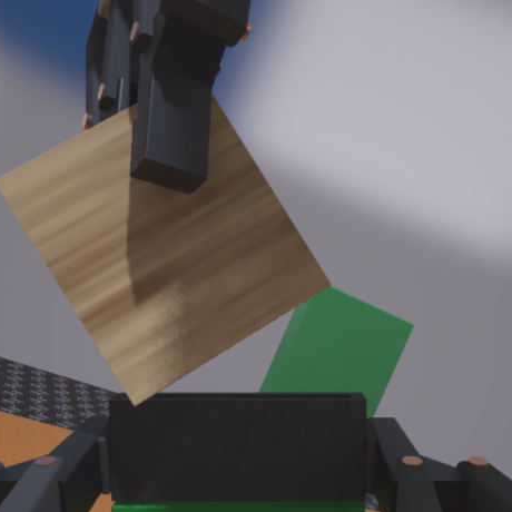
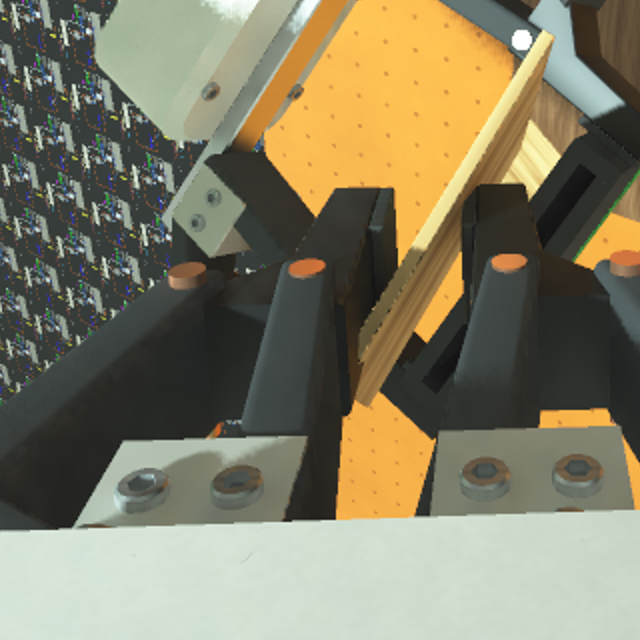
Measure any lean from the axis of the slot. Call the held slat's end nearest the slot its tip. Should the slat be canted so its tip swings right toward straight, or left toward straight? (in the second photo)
Right
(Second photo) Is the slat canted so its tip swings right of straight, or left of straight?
Left
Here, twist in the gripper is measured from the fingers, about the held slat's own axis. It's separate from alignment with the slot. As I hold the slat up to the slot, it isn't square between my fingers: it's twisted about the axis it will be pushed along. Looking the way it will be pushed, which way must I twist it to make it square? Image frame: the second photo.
Counterclockwise
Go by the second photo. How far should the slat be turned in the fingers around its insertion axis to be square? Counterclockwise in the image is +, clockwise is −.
30.9°
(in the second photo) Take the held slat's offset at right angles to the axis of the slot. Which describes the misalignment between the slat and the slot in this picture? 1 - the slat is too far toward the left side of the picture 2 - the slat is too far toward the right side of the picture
1
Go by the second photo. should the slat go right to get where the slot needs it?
yes
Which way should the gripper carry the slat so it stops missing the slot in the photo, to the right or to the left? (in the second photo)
It should carry it to the right.
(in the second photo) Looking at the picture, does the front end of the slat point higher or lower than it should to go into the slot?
lower
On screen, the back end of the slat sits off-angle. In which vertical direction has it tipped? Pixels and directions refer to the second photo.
Up
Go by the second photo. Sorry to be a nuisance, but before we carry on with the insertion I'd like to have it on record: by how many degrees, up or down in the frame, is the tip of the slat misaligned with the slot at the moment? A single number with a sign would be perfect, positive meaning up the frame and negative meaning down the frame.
-22.8°
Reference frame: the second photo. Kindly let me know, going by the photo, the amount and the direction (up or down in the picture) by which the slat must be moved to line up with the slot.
Down, 5.7 mm
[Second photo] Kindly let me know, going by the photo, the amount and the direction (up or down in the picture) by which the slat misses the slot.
Up, 5.7 mm
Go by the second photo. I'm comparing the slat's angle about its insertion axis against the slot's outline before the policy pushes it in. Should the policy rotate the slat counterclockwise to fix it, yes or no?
No.
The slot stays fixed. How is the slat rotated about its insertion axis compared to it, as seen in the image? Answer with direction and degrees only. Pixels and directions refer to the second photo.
counterclockwise 9.2 degrees
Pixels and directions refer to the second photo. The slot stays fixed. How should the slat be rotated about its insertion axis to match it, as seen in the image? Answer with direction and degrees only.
clockwise 9.2 degrees
